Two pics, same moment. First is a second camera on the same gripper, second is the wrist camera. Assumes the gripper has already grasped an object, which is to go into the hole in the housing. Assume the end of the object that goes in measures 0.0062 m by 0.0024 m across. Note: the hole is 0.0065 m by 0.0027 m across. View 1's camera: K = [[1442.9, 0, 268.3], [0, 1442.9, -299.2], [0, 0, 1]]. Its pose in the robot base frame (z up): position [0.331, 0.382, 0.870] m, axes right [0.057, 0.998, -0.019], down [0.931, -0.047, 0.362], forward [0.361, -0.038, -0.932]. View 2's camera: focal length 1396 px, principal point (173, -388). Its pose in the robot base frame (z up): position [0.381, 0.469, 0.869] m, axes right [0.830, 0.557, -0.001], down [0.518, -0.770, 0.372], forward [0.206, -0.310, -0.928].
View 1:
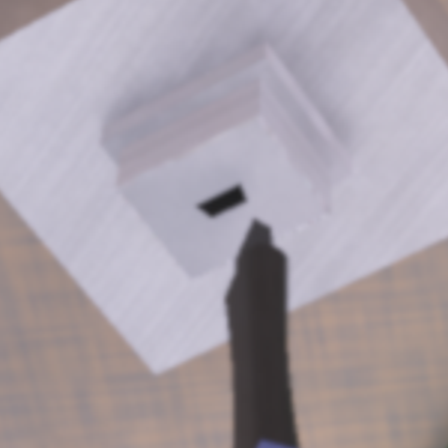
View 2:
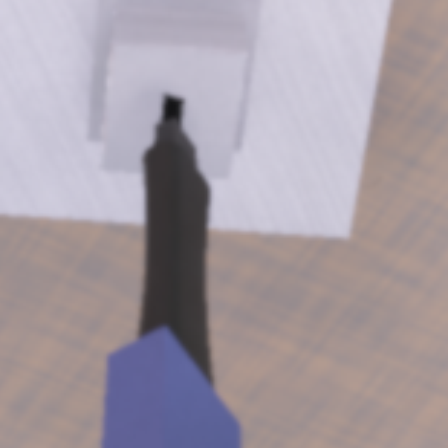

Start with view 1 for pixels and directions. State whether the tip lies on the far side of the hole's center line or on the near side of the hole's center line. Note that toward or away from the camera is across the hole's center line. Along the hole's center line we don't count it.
near side
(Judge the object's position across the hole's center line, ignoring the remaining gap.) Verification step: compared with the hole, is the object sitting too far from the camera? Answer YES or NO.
NO
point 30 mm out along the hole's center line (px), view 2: (171, 317)
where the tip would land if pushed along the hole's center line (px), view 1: (256, 188)
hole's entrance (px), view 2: (172, 114)
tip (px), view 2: (177, 137)
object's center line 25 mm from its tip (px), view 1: (262, 411)
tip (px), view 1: (254, 240)
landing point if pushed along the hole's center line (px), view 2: (177, 86)
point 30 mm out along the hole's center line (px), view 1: (209, 407)
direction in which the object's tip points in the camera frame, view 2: [0.01, -0.29, 0.96]
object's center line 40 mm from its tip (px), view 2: (174, 427)
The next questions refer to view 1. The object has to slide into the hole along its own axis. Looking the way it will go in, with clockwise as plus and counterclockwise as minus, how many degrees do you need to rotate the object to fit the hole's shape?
+37°
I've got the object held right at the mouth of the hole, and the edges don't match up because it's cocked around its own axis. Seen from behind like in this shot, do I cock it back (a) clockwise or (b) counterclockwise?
a
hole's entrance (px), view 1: (223, 202)
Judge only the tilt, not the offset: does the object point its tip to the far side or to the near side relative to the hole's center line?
far side
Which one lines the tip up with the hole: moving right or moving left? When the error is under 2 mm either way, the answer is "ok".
left
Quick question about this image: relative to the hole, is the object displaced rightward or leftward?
It's displaced rightward.
